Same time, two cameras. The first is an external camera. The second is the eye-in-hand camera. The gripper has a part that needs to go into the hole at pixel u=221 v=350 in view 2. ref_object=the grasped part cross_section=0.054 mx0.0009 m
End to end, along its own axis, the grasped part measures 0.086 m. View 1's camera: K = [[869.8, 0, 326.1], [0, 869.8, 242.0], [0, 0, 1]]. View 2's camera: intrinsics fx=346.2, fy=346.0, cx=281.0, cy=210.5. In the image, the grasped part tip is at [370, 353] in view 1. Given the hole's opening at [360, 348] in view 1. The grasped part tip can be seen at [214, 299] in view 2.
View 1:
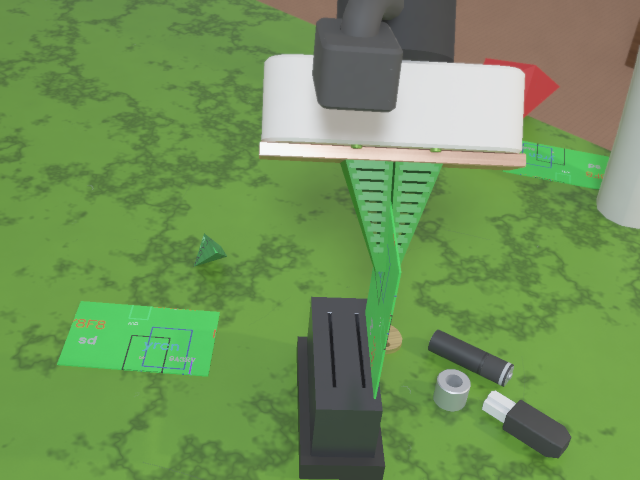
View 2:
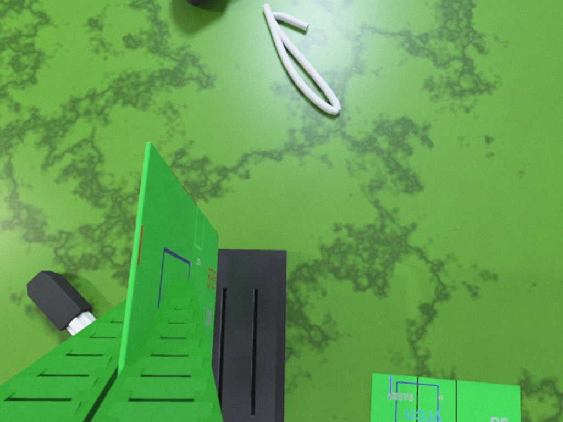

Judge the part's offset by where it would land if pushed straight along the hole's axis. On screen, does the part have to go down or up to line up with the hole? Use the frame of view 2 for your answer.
Down
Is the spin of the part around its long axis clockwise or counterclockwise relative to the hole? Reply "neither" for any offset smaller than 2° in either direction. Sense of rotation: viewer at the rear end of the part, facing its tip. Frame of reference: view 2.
neither
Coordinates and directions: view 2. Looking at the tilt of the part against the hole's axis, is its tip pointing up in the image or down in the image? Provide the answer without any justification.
Down
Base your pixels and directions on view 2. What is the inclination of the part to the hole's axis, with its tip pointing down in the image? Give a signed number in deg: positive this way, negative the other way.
6
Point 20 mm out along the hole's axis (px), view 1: [364, 320]
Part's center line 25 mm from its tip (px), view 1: [376, 320]
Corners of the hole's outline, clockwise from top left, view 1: [355, 314], [358, 314], [365, 386], [362, 386]
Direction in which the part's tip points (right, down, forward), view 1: [-0.08, 0.72, 0.69]
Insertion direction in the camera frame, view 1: [-0.08, 0.79, 0.61]
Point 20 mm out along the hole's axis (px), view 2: [213, 362]
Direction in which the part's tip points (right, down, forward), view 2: [-0.02, 0.27, 0.96]
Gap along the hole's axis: 20.5 mm
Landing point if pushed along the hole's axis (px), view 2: [221, 295]
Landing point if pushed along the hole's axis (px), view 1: [365, 382]
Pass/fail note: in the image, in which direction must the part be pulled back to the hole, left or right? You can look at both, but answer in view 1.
Left
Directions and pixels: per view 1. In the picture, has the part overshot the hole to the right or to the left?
It has overshot to the right.
